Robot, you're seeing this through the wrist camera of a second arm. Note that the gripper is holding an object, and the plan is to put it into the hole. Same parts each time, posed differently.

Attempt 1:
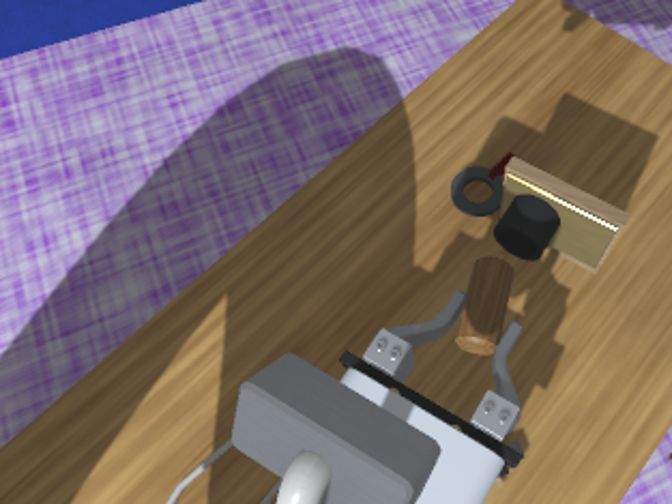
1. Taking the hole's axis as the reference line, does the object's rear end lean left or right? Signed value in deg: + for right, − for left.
+18
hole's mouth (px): (516, 243)
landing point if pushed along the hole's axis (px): (510, 240)

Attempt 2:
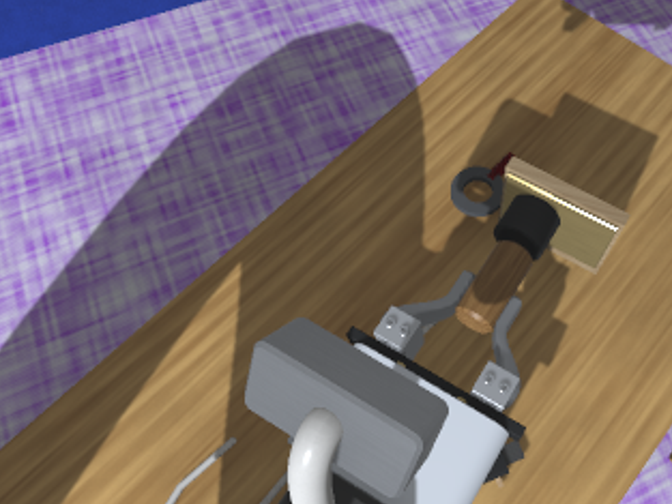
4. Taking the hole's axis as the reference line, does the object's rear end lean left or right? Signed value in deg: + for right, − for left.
0
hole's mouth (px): (516, 243)
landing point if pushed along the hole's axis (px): (520, 245)

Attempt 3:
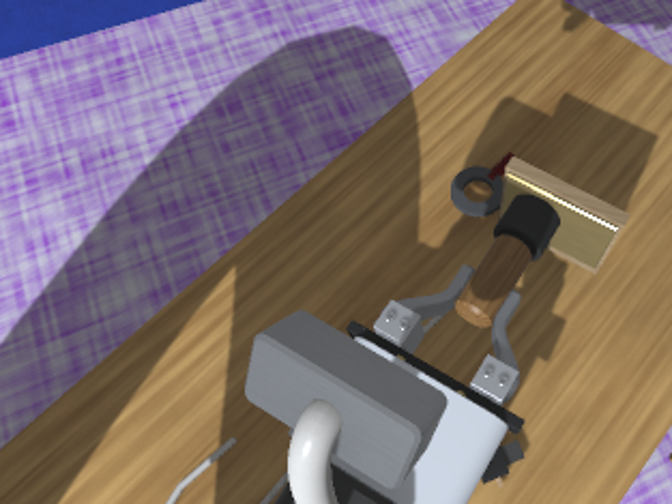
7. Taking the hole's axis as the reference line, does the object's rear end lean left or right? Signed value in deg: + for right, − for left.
0
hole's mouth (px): (516, 243)
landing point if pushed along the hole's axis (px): (516, 243)

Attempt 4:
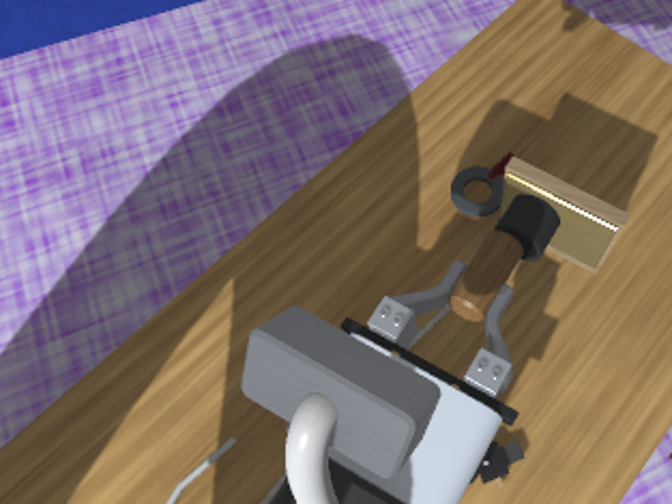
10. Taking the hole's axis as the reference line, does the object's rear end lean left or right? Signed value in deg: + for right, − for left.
+1
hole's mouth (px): (516, 243)
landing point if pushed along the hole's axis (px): (506, 240)
